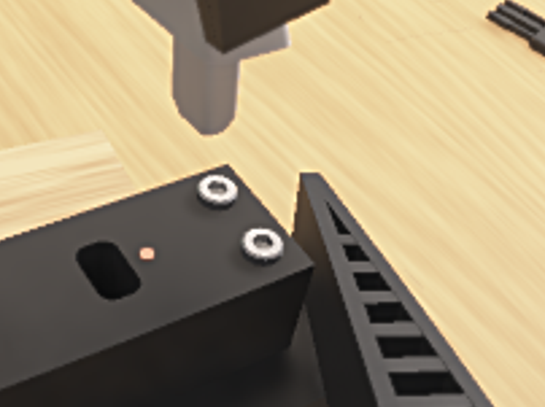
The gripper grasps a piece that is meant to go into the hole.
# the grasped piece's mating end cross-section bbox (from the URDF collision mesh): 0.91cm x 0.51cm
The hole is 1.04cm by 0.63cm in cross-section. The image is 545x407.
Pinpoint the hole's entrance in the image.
(107, 269)
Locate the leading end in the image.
(202, 120)
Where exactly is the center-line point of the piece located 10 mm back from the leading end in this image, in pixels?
(206, 50)
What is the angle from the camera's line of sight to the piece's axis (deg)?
55.5
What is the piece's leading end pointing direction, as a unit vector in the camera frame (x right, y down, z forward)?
[0.01, 0.74, 0.67]
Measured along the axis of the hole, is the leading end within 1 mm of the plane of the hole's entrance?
no
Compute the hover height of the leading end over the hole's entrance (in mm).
21.5
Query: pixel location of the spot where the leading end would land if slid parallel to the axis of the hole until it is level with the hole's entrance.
(186, 239)
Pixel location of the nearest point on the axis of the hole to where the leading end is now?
(114, 149)
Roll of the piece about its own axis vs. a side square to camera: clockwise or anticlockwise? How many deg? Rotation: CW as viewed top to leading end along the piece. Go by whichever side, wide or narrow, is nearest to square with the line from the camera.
34.1° anticlockwise
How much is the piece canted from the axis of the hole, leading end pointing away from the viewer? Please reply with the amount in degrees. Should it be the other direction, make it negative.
-4.6
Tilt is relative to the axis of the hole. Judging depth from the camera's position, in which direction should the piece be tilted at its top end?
Toward the camera's position
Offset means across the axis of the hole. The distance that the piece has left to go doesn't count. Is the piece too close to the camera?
No.
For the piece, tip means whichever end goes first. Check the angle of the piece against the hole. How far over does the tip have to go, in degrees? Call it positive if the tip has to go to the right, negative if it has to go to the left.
-3.1°
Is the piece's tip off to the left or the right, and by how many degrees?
The right, 3.1°
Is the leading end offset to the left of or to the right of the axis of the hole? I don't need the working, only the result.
right
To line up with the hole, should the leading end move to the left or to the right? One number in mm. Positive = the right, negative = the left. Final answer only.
-10.2
